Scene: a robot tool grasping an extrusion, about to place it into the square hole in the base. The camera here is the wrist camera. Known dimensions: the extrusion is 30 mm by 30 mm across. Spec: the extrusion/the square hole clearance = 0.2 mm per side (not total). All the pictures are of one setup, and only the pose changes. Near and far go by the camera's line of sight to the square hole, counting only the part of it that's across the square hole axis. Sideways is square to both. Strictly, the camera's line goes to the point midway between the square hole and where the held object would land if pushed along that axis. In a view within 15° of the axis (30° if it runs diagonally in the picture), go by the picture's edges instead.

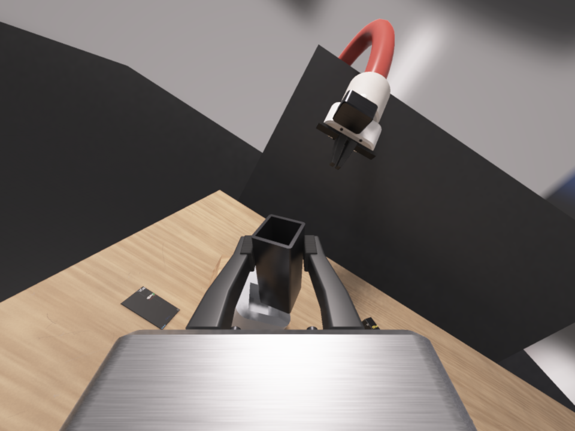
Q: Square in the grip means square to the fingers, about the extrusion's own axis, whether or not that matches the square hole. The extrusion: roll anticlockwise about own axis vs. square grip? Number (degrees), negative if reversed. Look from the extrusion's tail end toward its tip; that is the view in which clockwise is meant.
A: -23

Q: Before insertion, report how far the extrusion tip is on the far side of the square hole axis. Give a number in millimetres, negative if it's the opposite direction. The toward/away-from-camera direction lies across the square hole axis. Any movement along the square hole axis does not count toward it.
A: 5.2
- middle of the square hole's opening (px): [263, 299]

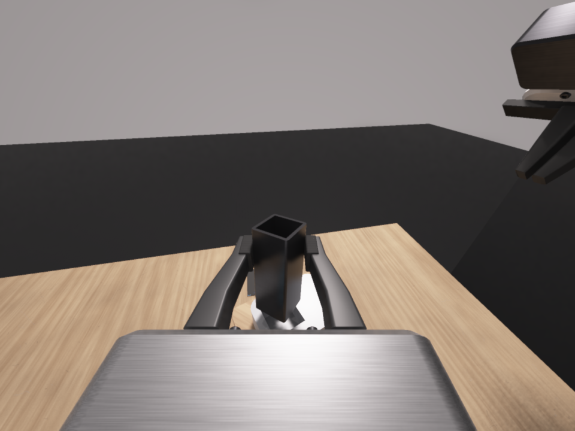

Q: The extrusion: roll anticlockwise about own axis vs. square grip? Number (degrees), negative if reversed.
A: -30

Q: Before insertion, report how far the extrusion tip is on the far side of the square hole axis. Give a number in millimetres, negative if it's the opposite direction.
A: 4.3
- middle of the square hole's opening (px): [282, 314]

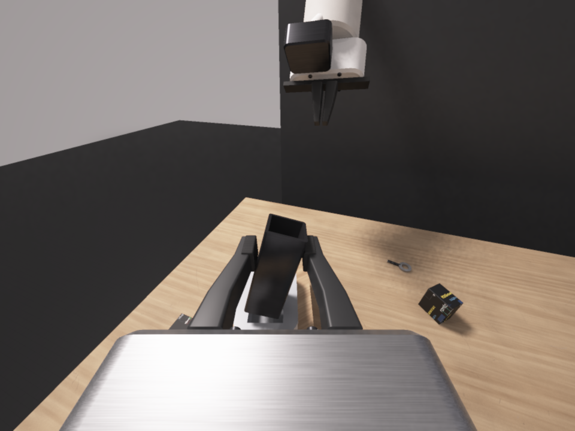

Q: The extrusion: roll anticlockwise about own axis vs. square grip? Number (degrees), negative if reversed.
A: -2

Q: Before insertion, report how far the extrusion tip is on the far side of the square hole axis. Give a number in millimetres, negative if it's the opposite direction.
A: 1.2
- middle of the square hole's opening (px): [266, 306]

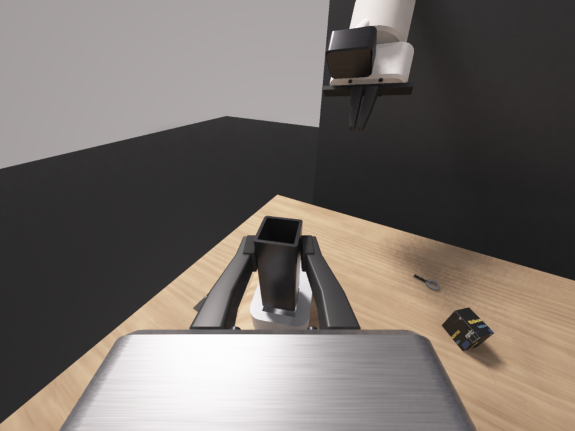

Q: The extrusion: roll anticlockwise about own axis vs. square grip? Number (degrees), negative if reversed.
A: -11

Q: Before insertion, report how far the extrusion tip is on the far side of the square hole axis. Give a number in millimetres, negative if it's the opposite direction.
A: 0.1
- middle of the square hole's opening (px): [281, 299]

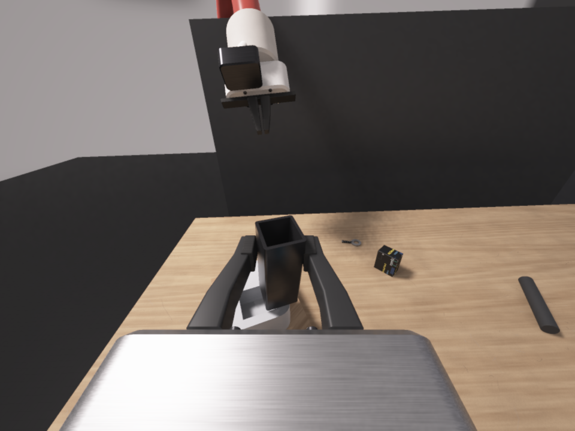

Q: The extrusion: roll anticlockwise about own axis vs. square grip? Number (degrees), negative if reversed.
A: 19

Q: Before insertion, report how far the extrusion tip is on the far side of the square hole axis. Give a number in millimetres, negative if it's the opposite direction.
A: 2.0
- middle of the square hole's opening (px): [256, 300]

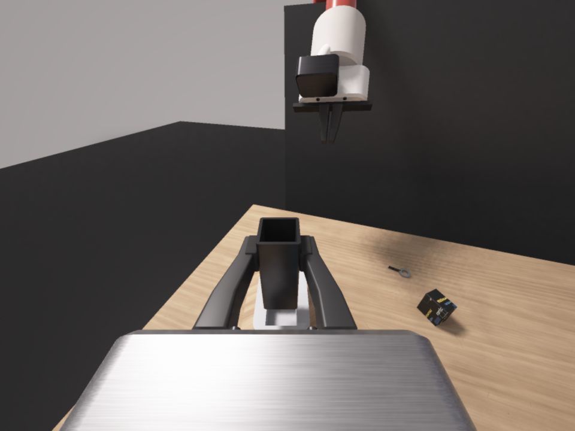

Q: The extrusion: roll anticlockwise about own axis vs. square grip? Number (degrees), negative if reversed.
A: 0

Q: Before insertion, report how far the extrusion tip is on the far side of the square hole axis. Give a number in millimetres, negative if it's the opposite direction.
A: 0.0
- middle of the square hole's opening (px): [281, 310]

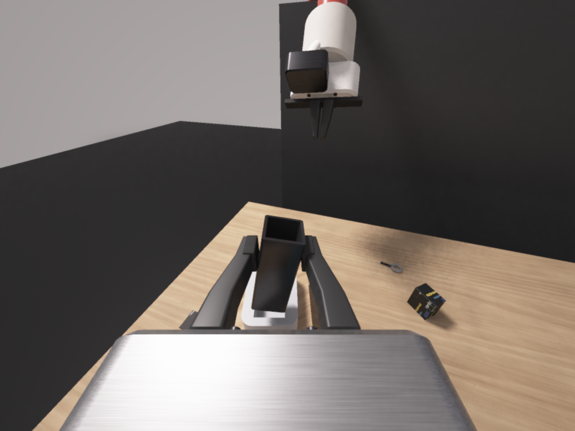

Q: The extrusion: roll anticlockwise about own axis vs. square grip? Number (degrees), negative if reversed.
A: 0

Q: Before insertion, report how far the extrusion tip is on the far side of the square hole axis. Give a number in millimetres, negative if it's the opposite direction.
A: -8.6
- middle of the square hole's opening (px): [270, 302]

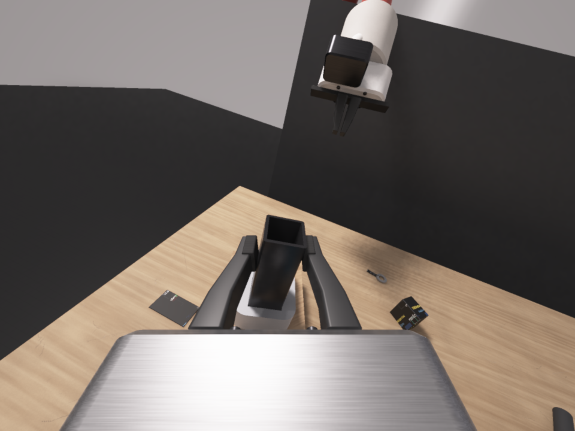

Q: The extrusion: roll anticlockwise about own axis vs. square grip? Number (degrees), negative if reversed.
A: 0
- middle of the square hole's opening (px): [266, 293]
